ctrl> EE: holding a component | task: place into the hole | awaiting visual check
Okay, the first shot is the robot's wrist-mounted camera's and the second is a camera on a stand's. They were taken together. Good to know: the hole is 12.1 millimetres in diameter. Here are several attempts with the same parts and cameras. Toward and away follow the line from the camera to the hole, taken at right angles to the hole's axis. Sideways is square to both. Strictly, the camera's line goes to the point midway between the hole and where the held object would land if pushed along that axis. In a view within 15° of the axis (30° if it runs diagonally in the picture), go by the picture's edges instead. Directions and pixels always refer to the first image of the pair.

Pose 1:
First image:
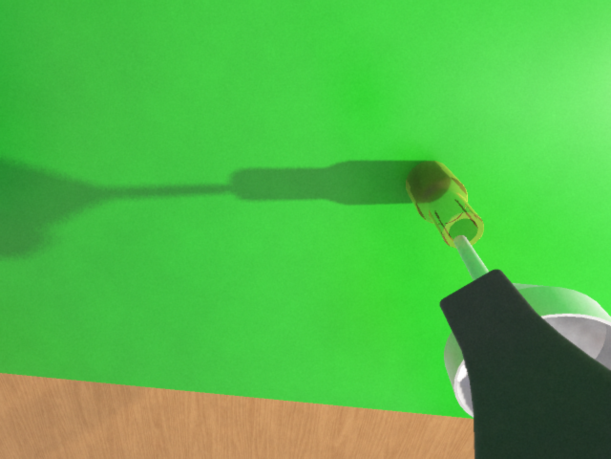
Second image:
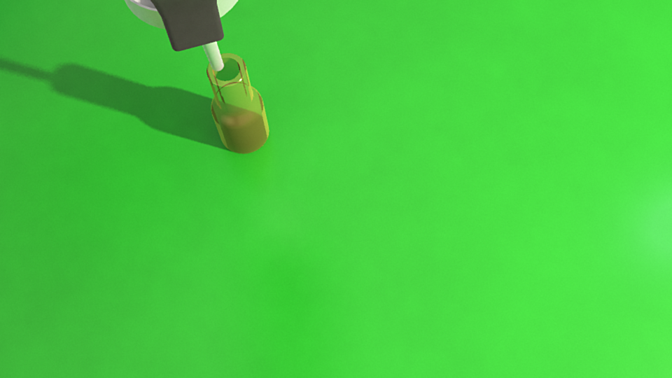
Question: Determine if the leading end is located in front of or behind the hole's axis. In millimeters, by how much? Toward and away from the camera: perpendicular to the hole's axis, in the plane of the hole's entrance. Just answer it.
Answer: behind, 0.1 mm
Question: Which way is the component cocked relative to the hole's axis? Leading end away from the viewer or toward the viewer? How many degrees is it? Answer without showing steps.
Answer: toward, 1°
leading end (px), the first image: [460, 240]
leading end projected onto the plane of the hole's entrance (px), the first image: [456, 235]
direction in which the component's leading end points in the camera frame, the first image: [0.04, -0.50, 0.87]

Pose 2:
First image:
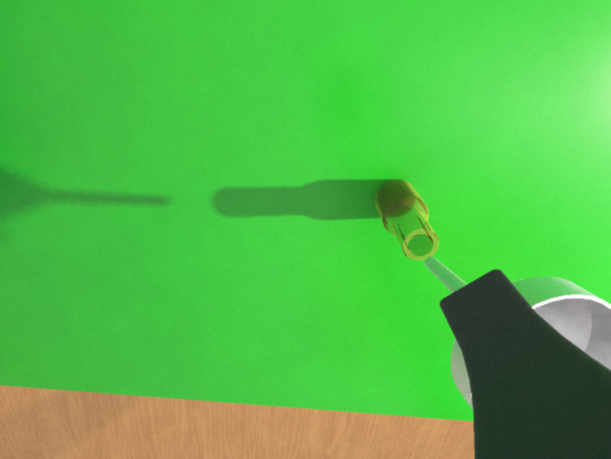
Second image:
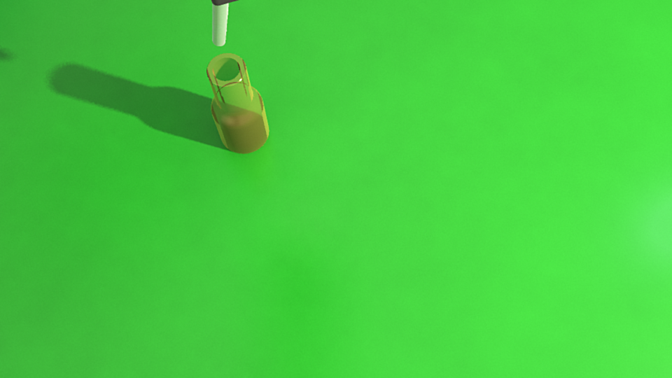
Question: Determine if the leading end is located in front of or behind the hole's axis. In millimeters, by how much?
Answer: in front, 1.9 mm
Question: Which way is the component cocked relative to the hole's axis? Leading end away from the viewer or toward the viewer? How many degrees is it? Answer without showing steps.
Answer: away, 1°
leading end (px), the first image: [430, 262]
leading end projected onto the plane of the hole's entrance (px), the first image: [419, 242]
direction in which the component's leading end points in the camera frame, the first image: [-0.16, -0.33, 0.93]

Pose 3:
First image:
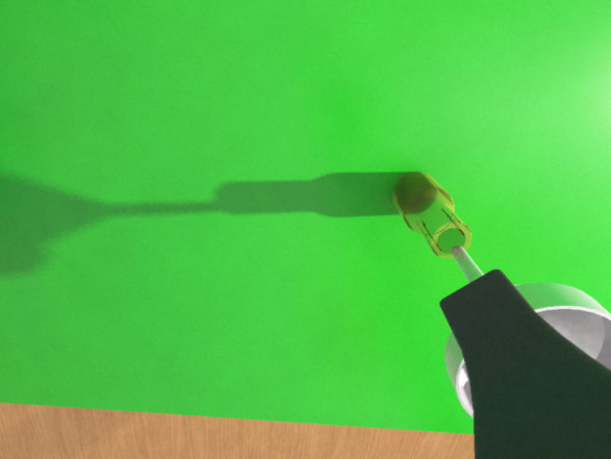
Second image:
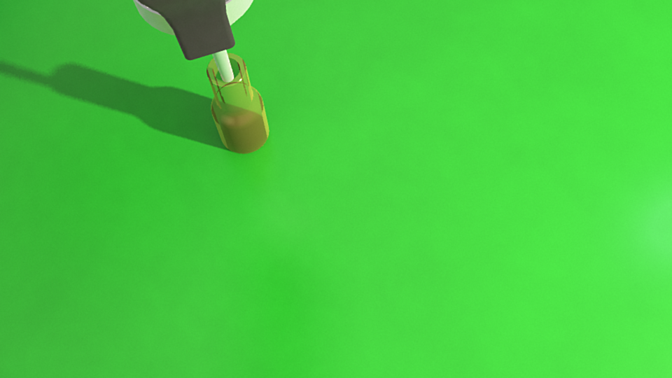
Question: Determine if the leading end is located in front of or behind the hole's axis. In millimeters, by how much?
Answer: behind, 4.9 mm
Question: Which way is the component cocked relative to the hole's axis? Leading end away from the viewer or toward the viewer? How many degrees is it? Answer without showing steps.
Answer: away, 2°
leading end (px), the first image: [457, 250]
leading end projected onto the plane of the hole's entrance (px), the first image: [456, 249]
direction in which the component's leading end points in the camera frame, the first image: [0.03, -0.42, 0.90]
